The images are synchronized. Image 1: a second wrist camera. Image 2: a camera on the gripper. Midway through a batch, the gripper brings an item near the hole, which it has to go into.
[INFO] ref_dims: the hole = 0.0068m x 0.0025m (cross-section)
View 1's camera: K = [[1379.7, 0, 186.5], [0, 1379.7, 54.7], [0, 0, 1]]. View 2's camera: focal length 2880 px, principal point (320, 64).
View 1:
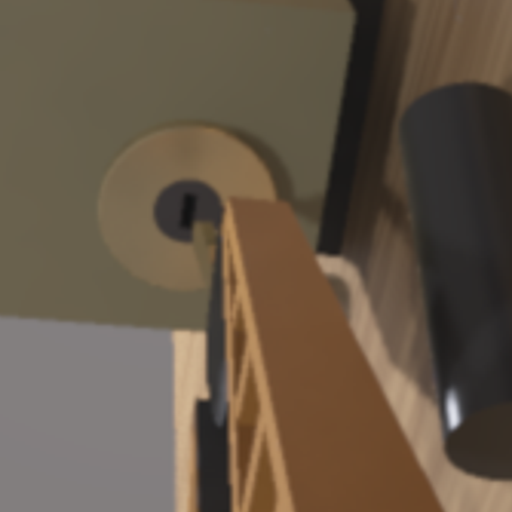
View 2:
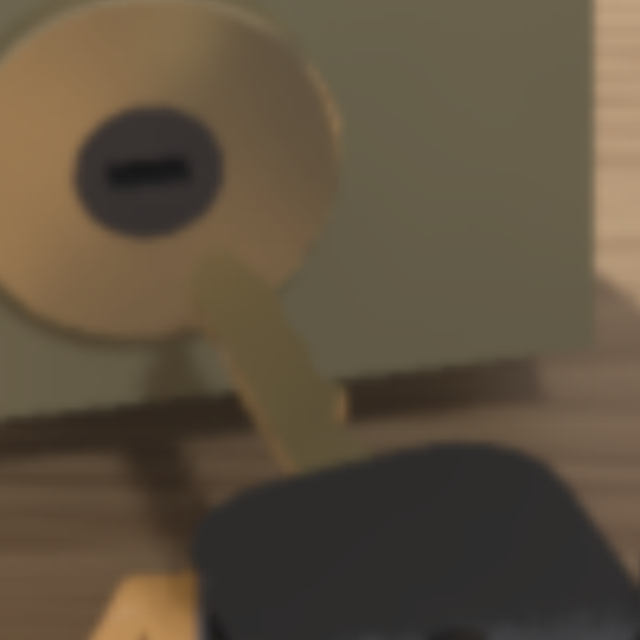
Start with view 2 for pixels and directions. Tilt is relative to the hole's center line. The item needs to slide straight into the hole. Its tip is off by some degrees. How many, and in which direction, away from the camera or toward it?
3 degrees, toward the camera.
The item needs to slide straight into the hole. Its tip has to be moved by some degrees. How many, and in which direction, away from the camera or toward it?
3 degrees, away from the camera.
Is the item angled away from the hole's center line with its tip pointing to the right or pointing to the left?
Left
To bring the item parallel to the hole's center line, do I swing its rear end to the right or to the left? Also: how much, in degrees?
Left, 10°
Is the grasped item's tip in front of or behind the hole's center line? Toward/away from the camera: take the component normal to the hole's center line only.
Behind
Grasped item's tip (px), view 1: (200, 227)
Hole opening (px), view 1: (188, 211)
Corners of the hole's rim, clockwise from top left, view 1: (183, 193), (197, 194), (192, 229), (179, 228)
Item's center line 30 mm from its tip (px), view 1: (221, 284)
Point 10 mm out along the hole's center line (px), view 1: (191, 236)
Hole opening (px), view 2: (148, 172)
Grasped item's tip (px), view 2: (217, 264)
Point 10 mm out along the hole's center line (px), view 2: (160, 233)
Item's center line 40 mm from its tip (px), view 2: (397, 566)
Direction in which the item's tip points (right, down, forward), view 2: [-0.33, -0.44, 0.84]
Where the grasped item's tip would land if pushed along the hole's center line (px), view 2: (196, 176)
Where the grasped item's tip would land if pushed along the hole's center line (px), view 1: (195, 191)
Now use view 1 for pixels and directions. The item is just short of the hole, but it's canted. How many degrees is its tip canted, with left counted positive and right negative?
+4°
